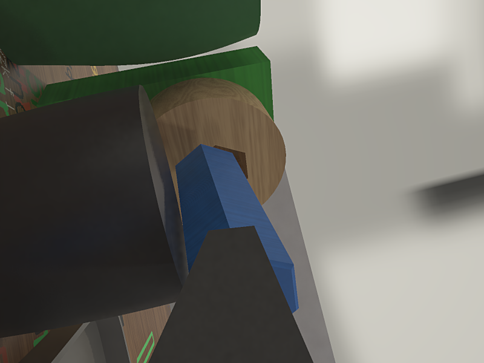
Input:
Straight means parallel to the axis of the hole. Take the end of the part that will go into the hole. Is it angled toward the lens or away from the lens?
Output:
Away from the lens
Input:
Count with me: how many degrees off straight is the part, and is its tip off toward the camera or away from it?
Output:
12 degrees, away from the camera.
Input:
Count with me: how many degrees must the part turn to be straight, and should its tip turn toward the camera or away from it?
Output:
12 degrees, toward the camera.
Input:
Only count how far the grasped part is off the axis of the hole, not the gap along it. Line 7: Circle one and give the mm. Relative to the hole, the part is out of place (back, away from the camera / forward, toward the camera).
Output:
Forward, toward the camera, 18.4 mm
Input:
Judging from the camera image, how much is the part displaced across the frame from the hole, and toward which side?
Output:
7.2 mm toward the left
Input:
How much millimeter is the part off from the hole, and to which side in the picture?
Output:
7.2 mm to the left
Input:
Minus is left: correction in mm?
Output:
7.2 mm
